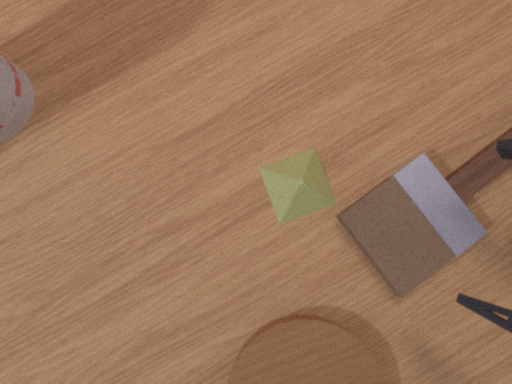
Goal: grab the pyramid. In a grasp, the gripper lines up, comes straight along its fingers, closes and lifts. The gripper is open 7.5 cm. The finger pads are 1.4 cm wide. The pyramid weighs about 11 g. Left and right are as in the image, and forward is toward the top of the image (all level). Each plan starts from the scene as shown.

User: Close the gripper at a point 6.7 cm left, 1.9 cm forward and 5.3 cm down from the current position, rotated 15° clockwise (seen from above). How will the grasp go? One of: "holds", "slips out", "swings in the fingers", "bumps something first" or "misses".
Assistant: misses

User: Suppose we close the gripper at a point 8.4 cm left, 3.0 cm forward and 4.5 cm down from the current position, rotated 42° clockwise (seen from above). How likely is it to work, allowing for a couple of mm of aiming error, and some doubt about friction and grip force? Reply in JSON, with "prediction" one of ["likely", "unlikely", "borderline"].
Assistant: {"prediction": "unlikely"}

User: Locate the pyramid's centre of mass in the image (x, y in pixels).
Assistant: (298, 184)
